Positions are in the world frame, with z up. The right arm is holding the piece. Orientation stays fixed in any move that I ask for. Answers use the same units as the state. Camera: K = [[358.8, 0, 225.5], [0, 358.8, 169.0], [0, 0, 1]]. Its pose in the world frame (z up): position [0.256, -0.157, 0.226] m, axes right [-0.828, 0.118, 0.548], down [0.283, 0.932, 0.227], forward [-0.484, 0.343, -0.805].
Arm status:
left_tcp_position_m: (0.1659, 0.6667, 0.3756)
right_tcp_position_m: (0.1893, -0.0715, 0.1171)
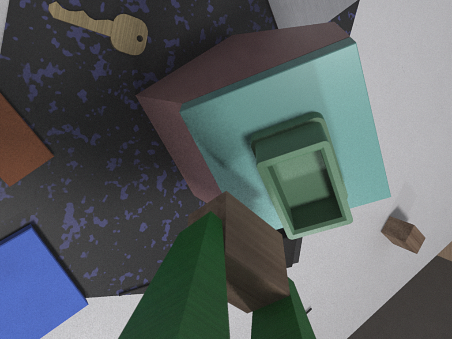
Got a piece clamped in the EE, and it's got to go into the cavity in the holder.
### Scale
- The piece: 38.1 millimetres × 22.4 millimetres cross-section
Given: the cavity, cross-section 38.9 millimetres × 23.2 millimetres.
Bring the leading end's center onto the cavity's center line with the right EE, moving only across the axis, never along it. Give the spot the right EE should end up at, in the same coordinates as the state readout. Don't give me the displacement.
(0.1647, -0.0800, 0.1382)
